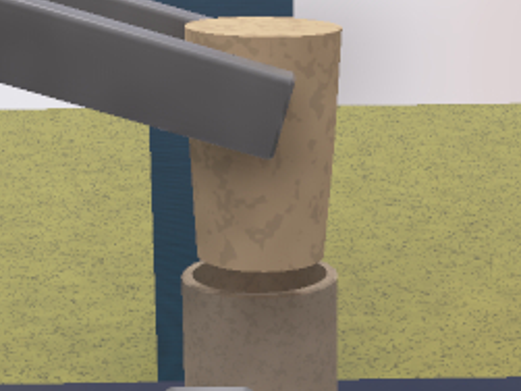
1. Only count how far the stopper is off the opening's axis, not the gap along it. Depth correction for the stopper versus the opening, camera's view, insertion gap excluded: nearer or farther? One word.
farther
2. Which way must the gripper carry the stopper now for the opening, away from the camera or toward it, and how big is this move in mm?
Away from the camera, 16.2 mm.
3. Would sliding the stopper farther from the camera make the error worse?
No
